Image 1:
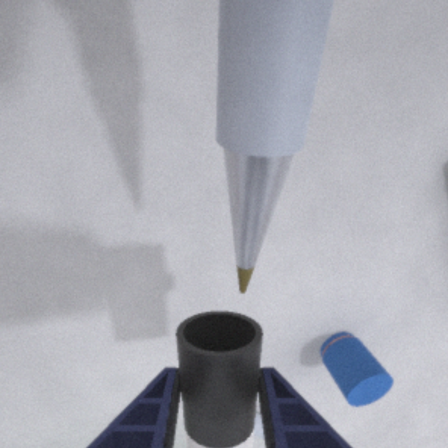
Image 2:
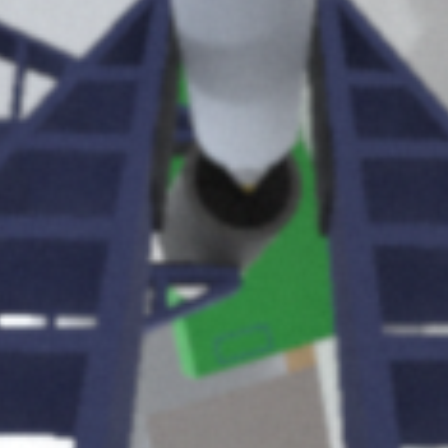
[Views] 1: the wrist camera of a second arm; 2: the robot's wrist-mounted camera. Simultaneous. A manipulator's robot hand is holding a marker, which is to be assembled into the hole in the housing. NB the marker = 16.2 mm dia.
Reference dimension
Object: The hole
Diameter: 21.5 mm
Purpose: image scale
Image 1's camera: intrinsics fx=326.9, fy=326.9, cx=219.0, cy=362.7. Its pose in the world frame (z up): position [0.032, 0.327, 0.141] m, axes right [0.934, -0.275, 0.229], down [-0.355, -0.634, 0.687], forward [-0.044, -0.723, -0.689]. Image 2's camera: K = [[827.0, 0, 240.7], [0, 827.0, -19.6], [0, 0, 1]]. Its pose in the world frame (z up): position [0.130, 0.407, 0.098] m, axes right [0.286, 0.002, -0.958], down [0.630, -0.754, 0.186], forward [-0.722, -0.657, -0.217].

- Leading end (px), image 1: (242, 291)
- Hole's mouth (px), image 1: (219, 331)
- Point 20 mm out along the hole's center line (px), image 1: (219, 265)
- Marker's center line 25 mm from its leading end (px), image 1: (253, 194)
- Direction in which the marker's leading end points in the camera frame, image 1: [-0.04, 0.63, 0.77]
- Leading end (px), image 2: (248, 185)
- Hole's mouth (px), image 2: (243, 179)
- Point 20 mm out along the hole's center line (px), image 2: (267, 142)
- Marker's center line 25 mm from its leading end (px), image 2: (247, 139)
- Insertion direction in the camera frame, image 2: [-0.23, 0.54, 0.81]
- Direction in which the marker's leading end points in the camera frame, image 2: [0.02, 0.51, 0.86]
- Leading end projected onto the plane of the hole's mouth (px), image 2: (232, 207)
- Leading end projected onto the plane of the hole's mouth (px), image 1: (240, 335)
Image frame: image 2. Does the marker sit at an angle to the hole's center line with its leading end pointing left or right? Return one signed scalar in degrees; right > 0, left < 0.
14
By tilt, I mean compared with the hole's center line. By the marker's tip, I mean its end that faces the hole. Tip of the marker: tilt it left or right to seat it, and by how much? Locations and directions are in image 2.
Left by 14°
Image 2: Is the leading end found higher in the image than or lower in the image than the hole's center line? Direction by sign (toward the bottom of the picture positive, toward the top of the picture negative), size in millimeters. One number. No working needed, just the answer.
6.3
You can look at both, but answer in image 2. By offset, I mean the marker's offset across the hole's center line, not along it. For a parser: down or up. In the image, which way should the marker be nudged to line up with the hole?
up
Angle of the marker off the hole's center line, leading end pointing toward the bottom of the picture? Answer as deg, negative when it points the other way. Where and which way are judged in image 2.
-3
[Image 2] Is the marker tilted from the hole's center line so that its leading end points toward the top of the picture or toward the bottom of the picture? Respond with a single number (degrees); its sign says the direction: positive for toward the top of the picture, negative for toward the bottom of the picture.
3
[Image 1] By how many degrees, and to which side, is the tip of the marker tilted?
3° to the left
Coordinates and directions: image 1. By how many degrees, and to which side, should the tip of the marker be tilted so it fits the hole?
3° to the right
